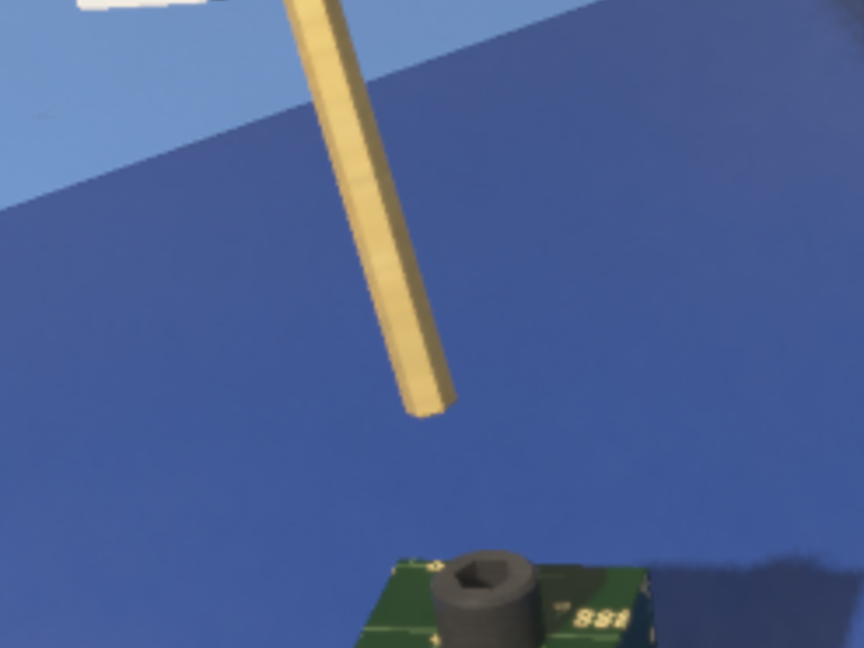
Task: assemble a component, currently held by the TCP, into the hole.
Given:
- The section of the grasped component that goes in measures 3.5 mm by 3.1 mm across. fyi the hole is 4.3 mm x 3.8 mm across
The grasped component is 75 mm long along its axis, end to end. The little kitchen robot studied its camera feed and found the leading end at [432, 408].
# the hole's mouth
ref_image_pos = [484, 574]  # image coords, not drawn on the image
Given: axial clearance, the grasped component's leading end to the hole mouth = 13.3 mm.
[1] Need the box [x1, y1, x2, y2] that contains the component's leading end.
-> [408, 397, 457, 419]
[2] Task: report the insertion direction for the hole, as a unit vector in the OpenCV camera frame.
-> [0.10, 0.89, 0.44]
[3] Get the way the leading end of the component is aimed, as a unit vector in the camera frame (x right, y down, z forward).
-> [0.26, 0.92, 0.31]
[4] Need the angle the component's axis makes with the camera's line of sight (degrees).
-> 70.5
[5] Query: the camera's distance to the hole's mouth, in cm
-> 26.3 cm
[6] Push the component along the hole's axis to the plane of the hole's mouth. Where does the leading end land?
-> [455, 580]
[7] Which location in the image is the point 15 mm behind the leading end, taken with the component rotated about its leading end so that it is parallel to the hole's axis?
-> [406, 204]
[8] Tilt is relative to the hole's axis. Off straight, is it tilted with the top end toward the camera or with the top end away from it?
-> Top away
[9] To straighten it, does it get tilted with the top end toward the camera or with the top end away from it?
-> Top toward
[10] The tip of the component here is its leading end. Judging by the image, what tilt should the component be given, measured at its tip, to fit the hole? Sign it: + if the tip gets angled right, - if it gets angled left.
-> -8.6°
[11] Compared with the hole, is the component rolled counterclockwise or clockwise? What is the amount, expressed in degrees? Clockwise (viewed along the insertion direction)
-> Unclear from this view: somewhere between 3.0° clockwise and 28.0° counterclockwise. A closer look or another angle would help.
